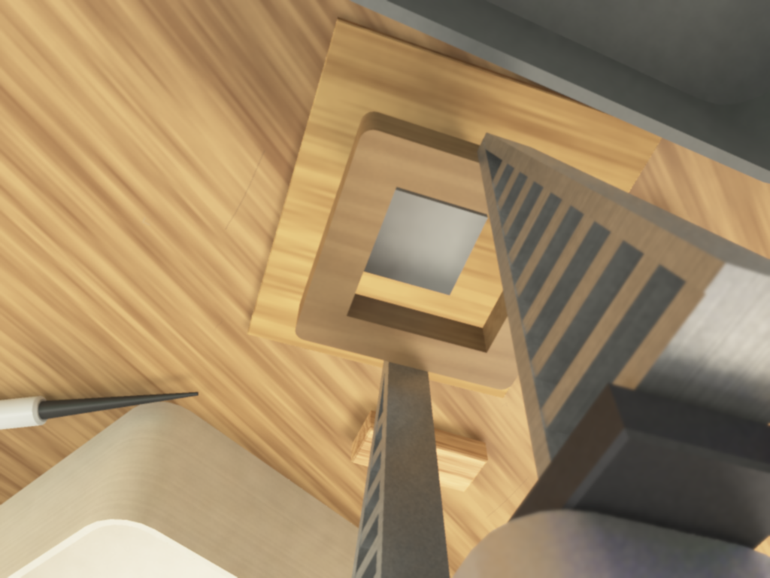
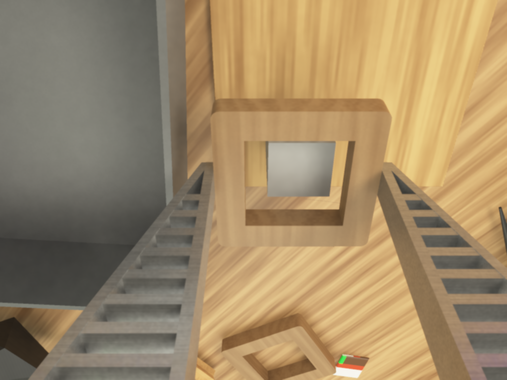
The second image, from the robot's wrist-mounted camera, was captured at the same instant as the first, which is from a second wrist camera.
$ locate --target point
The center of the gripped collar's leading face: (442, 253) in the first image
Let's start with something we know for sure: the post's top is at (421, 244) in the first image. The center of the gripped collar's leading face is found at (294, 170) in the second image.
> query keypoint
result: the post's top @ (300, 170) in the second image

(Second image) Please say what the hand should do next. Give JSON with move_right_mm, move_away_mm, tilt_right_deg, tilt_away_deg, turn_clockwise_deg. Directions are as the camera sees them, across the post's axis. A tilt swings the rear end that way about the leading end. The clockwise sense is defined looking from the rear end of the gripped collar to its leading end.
{"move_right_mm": 1.8, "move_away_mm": 4.1, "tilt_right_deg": 0, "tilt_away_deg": 0, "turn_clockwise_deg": 0}

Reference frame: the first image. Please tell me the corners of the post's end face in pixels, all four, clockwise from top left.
(390, 188), (487, 217), (449, 295), (359, 270)

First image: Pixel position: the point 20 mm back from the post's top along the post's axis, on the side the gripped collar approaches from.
(425, 297)

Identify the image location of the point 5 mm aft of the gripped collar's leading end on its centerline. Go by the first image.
(444, 266)

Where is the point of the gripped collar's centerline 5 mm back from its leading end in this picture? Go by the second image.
(295, 179)

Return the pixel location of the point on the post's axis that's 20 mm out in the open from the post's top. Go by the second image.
(305, 206)

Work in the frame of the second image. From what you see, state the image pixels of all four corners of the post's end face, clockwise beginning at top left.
(268, 142), (335, 142), (329, 196), (267, 196)

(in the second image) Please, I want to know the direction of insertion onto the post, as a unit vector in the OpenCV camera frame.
[0.00, -0.59, 0.81]

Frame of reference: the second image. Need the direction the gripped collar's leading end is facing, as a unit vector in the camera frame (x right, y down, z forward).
[0.00, -0.59, 0.81]

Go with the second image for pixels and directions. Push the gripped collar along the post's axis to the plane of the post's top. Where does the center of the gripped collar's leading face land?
(293, 162)

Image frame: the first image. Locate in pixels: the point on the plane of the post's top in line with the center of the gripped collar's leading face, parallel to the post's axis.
(441, 240)
